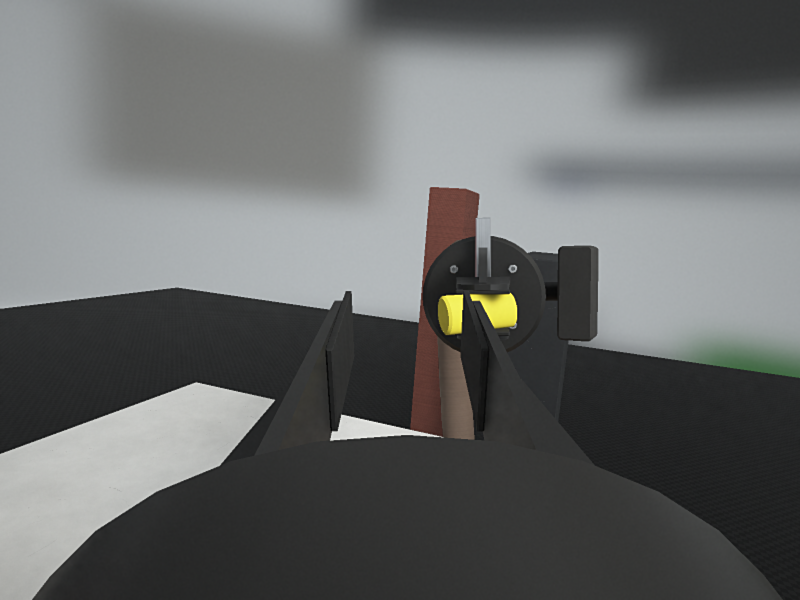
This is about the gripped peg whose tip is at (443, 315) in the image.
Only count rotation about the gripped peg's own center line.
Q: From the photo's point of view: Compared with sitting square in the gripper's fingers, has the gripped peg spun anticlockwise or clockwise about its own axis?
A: Anticlockwise
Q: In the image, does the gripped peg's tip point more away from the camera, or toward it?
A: Toward
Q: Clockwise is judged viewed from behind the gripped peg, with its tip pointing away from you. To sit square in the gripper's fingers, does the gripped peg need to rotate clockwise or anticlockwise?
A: Anticlockwise
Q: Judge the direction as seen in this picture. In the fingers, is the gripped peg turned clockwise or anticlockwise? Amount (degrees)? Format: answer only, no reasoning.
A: 10° anticlockwise
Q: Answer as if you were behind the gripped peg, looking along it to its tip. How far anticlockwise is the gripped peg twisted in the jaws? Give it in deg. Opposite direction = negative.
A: -10
